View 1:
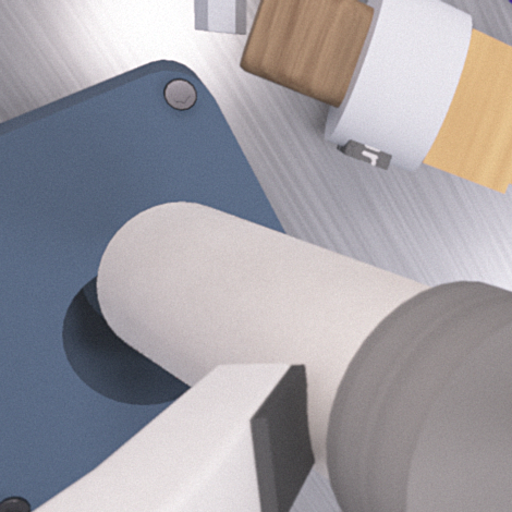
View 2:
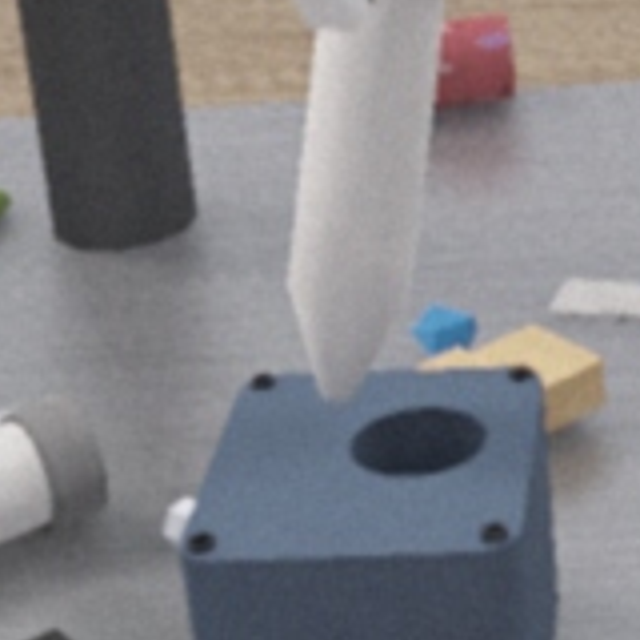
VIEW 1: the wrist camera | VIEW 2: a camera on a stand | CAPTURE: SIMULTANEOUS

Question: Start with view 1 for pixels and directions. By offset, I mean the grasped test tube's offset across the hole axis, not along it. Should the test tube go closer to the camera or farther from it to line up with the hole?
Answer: Farther

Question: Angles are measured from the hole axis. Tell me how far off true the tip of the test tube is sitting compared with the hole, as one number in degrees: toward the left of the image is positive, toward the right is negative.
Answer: 22°

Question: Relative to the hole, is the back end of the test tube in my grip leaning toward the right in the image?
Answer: Yes
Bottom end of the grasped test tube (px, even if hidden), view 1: (126, 252)
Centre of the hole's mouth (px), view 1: (147, 335)
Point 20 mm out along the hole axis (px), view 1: (146, 367)
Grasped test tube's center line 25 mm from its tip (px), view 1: (181, 280)
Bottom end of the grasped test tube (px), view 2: (336, 398)
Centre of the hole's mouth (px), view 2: (418, 441)
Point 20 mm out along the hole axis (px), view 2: (410, 362)
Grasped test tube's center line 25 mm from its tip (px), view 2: (349, 289)
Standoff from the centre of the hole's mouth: 0.83 cm
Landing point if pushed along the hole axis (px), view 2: (340, 430)
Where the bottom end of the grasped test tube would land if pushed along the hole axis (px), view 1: (127, 243)

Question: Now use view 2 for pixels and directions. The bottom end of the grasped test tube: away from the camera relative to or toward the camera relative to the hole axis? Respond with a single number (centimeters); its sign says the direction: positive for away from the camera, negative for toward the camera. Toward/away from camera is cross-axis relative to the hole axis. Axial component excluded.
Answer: 0.95
